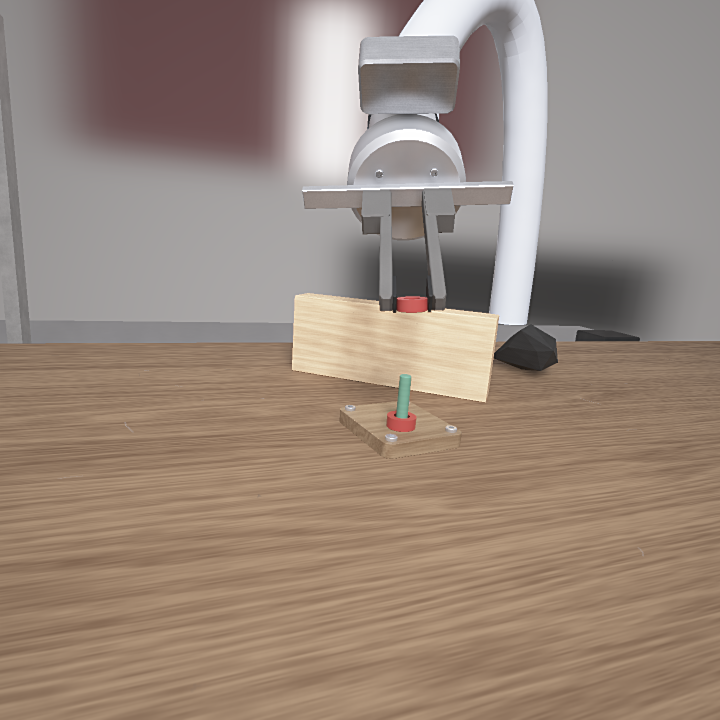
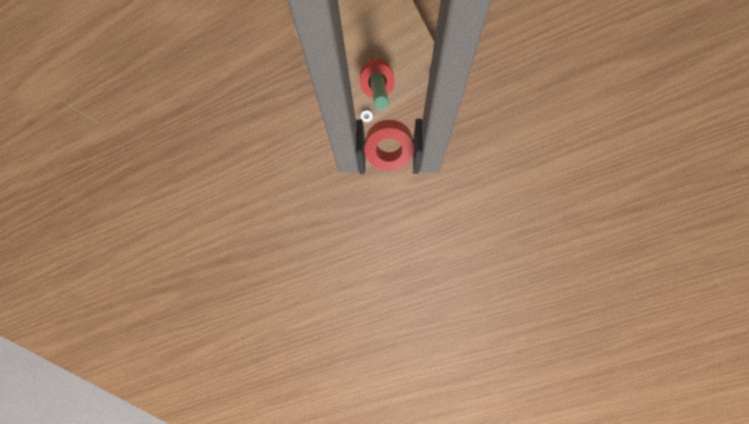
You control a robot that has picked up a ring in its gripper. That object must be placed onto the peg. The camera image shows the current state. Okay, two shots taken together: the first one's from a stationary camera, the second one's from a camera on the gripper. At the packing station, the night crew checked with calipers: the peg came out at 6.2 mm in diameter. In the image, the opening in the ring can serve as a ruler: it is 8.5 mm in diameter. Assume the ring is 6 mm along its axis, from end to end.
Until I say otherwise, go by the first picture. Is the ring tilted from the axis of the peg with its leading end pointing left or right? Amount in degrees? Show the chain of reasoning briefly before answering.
Leading end at (411, 310)
10 mm back along its center line: (412, 290)
If it were straight, that would be at (413, 290)
The difference has a component of 1.8 px left
At about 2.01 px/mm, that's 1.8 / 2.01 = 0.9 mm
Its tail end leans asin(0.9 / 10) = 5° that way, so its leading end points right
So: right, 5 deg

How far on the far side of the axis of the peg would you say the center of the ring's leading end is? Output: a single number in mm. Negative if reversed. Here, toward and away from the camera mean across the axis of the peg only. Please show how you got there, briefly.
The first picture: leading end at (411, 310), peg at (405, 375)
The second picture: leading end at (389, 140), peg at (381, 103)
Let g be the gap along the axis, d the offset away from the first picture's camera, and s the offset to the right in the first picture
s ≈ 0.0 mm
In the first picture it looks 32.8 mm out along the axis: 0.97 g + 0.26 d = 32.8
In the second picture it looks 12.2 mm out along the axis: 0.41 g - 0.89 d + 0.19 s = 12.2
Solving: g = 33.4 mm, d = 1.7 mm
So: 1.7
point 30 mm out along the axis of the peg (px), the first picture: (411, 318)
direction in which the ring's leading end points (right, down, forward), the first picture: [0.02, 0.97, 0.24]
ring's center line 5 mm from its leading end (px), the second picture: (389, 148)
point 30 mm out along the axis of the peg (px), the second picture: (388, 140)
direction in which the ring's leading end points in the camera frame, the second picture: [0.03, -0.63, 0.77]
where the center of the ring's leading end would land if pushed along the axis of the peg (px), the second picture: (381, 98)
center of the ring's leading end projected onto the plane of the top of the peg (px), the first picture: (405, 374)

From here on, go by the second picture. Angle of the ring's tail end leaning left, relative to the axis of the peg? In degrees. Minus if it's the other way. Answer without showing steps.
5

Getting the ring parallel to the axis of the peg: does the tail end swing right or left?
right
